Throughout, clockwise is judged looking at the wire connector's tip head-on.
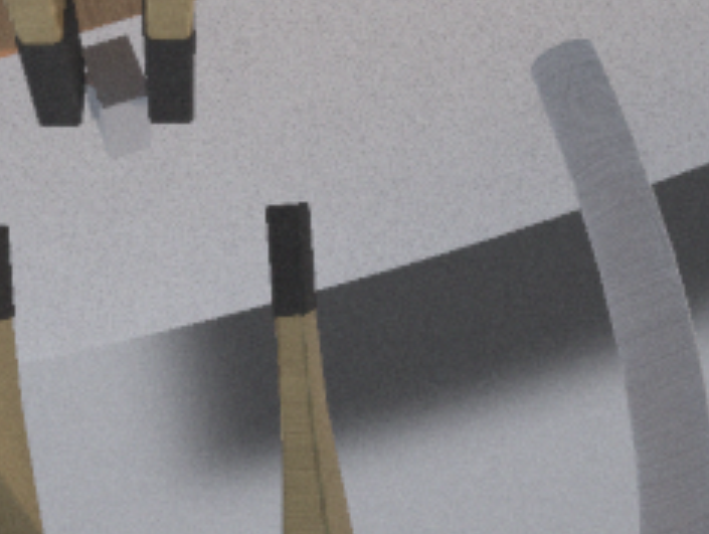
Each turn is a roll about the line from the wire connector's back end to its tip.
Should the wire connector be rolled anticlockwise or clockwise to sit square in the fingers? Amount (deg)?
anticlockwise, 18°
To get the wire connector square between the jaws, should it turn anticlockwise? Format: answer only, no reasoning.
yes
